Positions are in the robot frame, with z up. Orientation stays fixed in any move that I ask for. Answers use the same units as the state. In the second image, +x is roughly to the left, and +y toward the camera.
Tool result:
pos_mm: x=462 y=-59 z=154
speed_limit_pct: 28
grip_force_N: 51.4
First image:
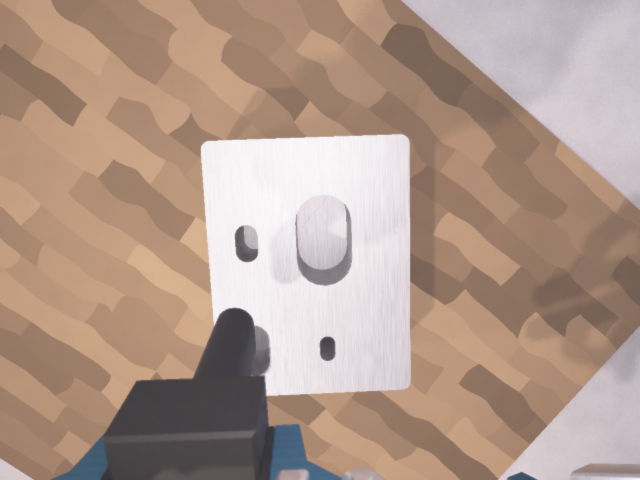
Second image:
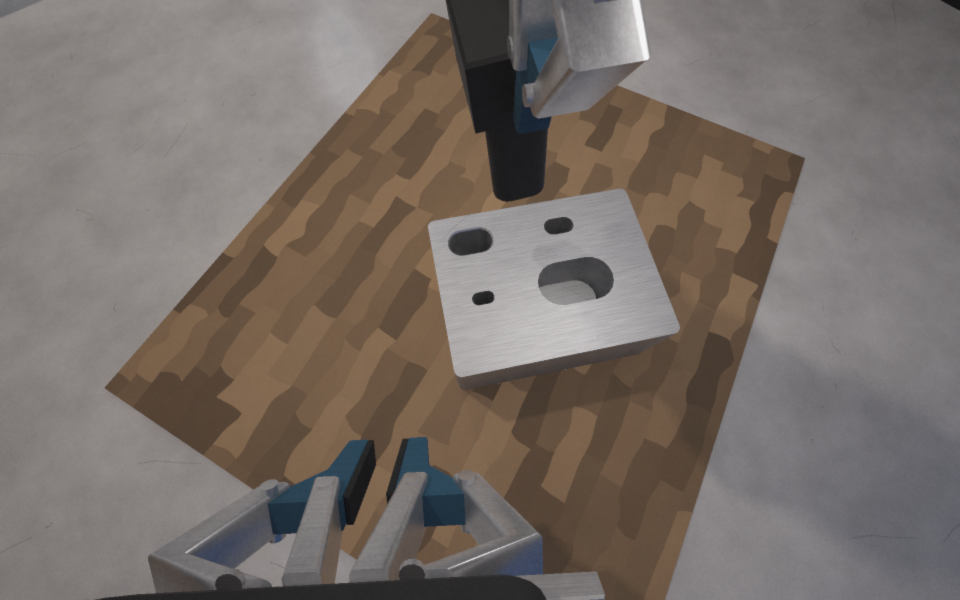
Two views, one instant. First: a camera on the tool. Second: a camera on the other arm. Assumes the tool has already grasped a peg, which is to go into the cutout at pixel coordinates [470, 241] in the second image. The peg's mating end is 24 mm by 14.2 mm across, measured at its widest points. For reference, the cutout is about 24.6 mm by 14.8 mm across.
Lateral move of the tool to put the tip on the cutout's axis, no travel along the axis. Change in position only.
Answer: x=23 y=3 z=0

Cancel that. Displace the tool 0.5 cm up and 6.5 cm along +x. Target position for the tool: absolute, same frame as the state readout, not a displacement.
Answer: x=527 y=-59 z=159
